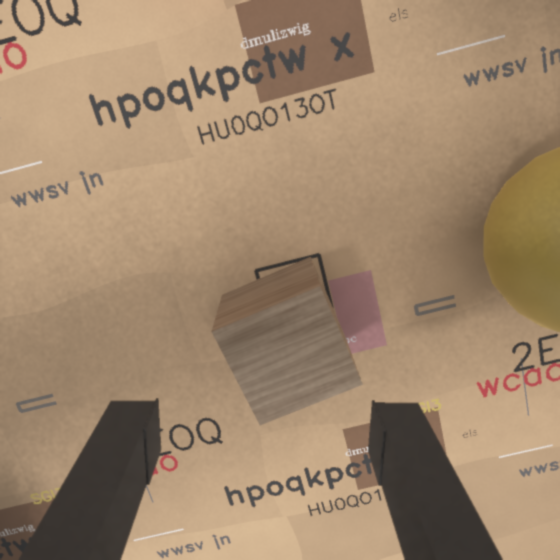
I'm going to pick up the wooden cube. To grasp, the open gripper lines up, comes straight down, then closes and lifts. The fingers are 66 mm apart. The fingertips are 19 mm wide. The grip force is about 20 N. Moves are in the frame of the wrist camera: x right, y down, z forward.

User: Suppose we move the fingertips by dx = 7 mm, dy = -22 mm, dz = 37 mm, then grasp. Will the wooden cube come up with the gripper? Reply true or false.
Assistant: true

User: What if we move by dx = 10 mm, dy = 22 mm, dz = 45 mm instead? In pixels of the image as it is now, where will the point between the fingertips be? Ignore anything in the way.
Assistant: (293, 447)

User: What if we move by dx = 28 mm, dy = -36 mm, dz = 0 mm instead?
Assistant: (354, 310)

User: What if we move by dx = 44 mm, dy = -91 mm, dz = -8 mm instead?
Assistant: (412, 128)

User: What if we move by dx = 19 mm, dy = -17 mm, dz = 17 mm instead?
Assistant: (322, 361)

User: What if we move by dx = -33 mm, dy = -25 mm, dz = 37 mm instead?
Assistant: (182, 334)

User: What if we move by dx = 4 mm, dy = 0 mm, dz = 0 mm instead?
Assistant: (277, 424)
